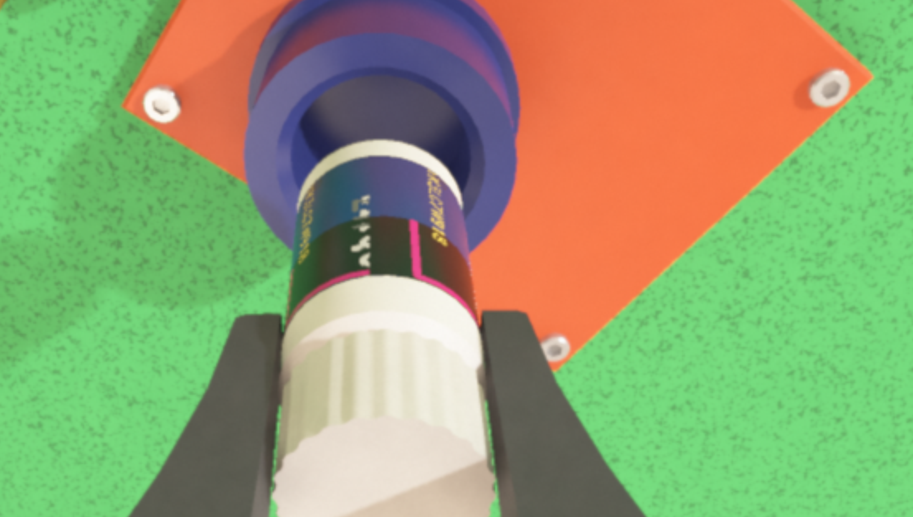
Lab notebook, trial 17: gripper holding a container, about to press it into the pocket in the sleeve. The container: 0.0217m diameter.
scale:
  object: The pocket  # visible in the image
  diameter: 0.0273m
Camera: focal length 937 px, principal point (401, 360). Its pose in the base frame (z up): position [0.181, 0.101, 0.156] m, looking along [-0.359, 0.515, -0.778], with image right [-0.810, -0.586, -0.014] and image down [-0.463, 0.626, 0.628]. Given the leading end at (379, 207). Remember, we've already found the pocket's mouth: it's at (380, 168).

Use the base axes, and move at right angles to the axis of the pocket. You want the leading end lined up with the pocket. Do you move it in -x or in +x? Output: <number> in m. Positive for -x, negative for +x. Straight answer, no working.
0.0012

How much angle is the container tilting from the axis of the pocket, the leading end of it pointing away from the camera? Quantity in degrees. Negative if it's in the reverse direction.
-1

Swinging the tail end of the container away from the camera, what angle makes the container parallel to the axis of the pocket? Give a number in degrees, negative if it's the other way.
-1

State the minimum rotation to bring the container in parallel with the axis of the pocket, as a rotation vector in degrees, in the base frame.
[0, 3, 0]

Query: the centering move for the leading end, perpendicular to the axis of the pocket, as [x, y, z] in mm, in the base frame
[-1.2, 2.6, 0.0]

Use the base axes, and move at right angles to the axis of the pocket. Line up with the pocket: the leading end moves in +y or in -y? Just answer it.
+y

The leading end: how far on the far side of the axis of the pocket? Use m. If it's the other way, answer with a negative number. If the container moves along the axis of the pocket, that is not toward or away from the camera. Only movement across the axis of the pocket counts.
-0.0028

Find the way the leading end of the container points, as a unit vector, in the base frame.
[0.05, 0.00, -1.00]

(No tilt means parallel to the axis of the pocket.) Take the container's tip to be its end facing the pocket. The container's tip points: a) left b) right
a

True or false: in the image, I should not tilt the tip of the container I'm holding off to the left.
True

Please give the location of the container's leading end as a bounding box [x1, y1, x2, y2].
[314, 147, 445, 262]

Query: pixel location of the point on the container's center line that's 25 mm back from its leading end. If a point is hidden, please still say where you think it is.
(381, 322)

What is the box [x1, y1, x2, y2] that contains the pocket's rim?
[289, 80, 471, 246]

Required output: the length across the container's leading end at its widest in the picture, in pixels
132 px

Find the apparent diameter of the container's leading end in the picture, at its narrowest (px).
114 px

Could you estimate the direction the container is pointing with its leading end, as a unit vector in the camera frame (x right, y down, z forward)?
[-0.03, -0.65, 0.76]

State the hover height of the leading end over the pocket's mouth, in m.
0.0165 m

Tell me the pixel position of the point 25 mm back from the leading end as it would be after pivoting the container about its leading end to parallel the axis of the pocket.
(372, 318)

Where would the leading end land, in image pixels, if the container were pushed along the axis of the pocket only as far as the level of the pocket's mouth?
(383, 151)
